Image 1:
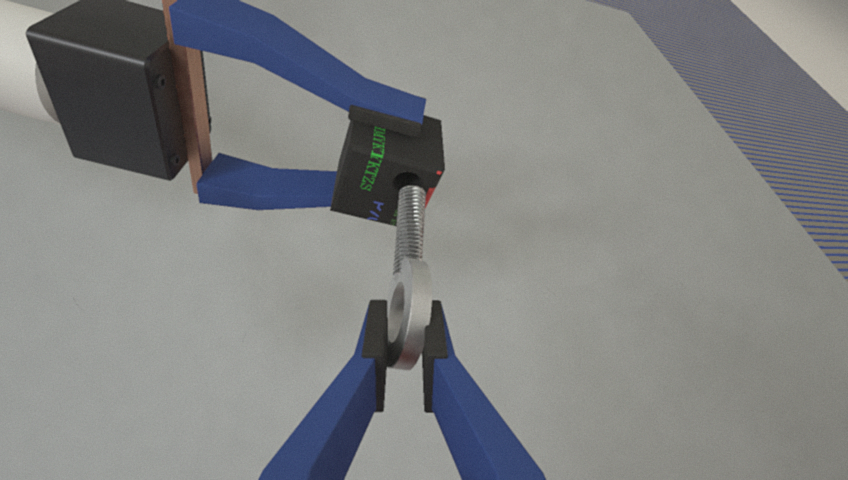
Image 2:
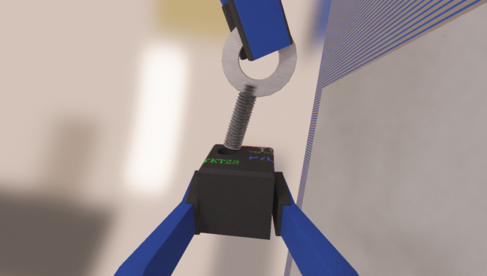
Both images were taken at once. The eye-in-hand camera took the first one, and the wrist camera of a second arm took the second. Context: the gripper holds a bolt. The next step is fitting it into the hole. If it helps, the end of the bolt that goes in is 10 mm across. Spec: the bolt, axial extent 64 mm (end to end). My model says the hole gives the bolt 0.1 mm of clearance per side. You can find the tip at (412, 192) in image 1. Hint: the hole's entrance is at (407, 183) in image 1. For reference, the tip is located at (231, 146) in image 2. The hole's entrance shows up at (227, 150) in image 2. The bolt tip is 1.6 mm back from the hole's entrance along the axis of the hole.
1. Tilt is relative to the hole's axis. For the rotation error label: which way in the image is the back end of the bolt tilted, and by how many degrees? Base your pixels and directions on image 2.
Right, 15°
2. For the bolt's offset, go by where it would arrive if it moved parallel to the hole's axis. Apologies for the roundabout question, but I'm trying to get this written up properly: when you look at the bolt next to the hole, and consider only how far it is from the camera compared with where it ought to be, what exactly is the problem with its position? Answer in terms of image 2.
It's too far from the camera
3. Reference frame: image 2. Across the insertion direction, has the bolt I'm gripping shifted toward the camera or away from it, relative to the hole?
It has shifted away from the camera.
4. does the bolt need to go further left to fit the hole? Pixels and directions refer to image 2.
yes
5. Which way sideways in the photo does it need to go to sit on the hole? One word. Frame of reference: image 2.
left
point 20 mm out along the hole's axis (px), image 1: (406, 222)
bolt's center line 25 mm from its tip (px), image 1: (408, 253)
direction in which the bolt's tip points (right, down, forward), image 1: [0.06, -0.88, 0.47]
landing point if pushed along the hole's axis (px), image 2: (231, 149)
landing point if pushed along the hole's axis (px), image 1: (412, 189)
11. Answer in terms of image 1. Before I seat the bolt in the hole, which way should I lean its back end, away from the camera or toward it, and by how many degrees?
Toward the camera, by 15 degrees.
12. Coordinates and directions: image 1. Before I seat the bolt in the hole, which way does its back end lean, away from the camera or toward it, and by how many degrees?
Away from the camera, by 15 degrees.
